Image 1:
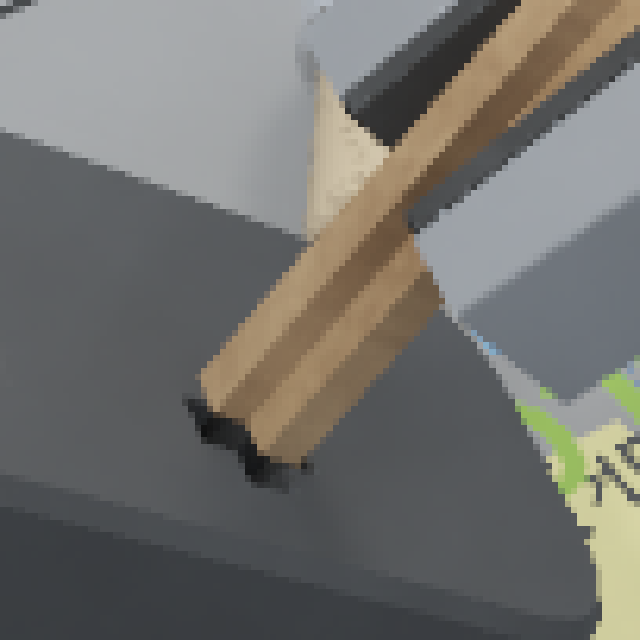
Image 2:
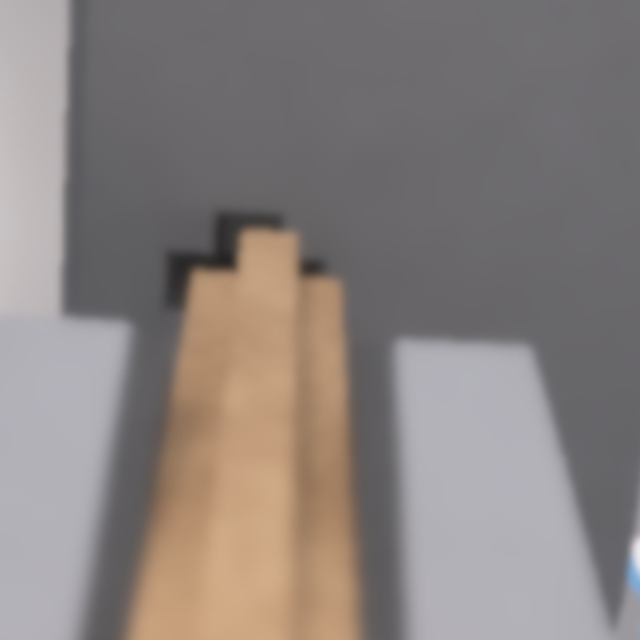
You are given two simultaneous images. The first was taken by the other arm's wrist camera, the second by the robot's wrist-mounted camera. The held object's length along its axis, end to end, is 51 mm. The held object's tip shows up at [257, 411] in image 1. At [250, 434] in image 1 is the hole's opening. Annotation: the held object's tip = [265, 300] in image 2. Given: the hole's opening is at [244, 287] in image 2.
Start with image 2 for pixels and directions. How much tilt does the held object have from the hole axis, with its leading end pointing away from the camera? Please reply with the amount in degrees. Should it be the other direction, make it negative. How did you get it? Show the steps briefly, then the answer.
Leading end at [265, 300]
30 mm back along its center line: [251, 521]
If it were straight, that would be at [252, 517]
The difference has a component of 3.8 px further from the camera
At about 16.97 px/mm, that's 3.8 / 16.97 = 0.2 mm
Its back end leans asin(0.2 / 30) = 0° that way
=> 0
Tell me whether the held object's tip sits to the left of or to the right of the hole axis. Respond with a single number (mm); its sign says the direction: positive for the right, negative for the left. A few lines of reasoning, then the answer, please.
Leading end at [265, 300], hole at [244, 287]
Gap along the axis ≈ 1.1 mm
Pushed straight in, it lands at [265, 294]
Its miss has a component of 21.5 px to the right
Scale that way ≈ 14.71 px/mm
Offset = 21.5 / 14.71 = 1.5 mm
=> +1.5
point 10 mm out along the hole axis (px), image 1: [334, 337]
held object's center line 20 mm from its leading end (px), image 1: [430, 213]
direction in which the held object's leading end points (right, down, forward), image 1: [-0.60, 0.61, 0.52]
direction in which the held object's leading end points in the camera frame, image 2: [0.01, -0.23, 0.97]
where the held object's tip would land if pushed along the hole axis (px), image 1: [248, 421]
